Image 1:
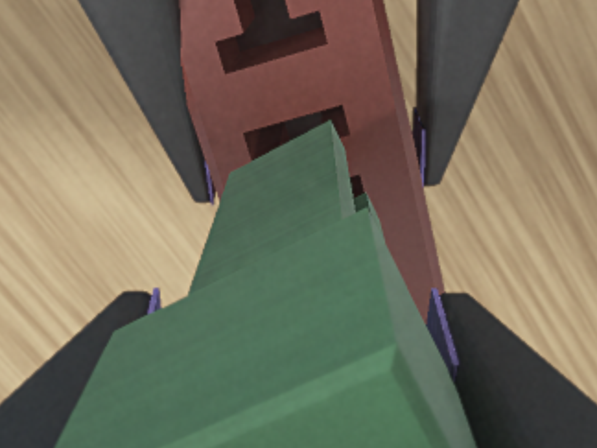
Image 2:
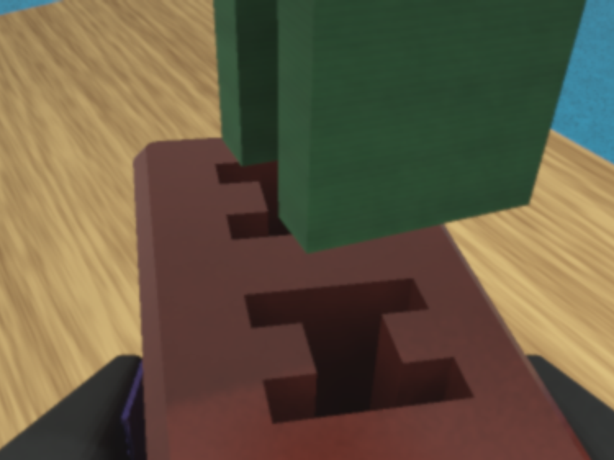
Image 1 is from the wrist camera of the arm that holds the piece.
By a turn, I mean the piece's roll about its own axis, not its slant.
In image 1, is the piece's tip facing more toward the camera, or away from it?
Away
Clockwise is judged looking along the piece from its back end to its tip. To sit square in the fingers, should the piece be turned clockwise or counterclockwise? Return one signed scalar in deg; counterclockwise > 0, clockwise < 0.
-28
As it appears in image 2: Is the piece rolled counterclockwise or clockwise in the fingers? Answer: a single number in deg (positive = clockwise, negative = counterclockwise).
-28
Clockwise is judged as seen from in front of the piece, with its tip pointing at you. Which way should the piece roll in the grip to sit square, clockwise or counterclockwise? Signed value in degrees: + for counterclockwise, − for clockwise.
28
